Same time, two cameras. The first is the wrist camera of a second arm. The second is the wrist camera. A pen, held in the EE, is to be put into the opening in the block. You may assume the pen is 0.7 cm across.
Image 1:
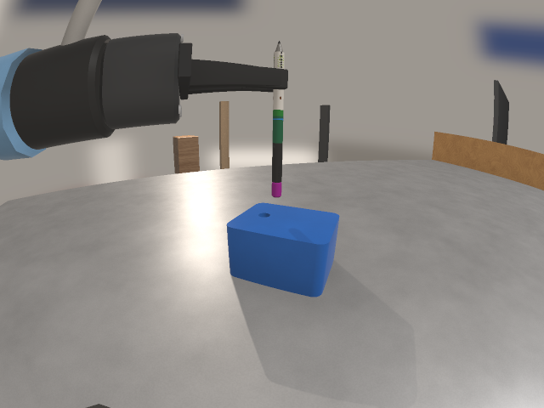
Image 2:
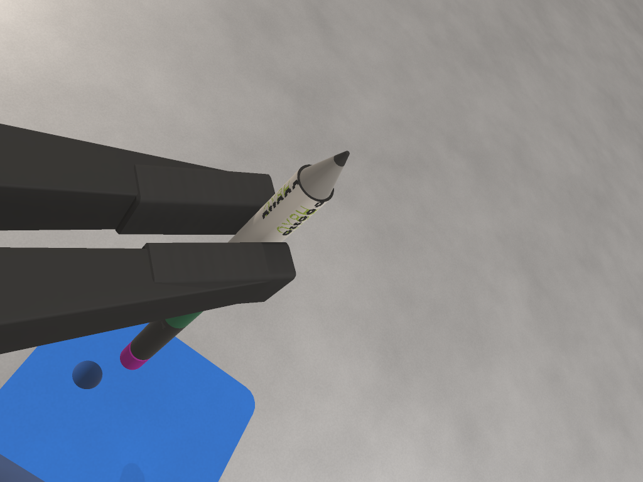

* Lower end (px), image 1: (276, 196)
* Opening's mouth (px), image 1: (264, 215)
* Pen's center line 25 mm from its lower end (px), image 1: (277, 161)
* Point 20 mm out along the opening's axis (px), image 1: (264, 188)
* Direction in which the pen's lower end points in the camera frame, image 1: [-0.02, 0.95, 0.31]
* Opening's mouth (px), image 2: (87, 374)
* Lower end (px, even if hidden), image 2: (131, 358)
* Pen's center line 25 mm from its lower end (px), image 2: (159, 331)
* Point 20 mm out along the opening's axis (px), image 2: (105, 355)
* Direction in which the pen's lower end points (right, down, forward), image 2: [-0.53, 0.43, 0.73]
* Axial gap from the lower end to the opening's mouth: 13.0 mm
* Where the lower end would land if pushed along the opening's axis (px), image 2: (118, 370)
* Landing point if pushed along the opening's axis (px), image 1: (276, 213)
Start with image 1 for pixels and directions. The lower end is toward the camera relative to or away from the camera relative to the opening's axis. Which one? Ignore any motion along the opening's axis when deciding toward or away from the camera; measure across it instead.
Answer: Away
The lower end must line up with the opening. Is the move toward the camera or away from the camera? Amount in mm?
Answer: Toward, 3.1 mm
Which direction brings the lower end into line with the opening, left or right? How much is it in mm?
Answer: Left, 8.6 mm
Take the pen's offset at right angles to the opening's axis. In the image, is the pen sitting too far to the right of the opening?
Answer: Yes
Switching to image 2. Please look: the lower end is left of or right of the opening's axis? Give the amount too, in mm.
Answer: Right, 8.7 mm
